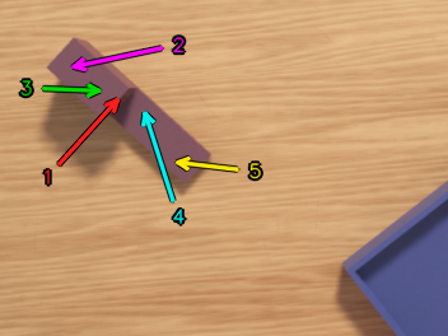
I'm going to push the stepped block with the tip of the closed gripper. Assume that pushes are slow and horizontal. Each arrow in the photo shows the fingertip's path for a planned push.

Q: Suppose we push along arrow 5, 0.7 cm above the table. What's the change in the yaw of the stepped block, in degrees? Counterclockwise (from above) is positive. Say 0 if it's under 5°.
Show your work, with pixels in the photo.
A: The push goes from (236, 169) to (177, 162).
In the photo, it goes mostly left.
The center of mass is at (110, 91).
The push's line passes below the center of mass.
Pushing left, below the center of mass, turns it clockwise.
Answer: -9
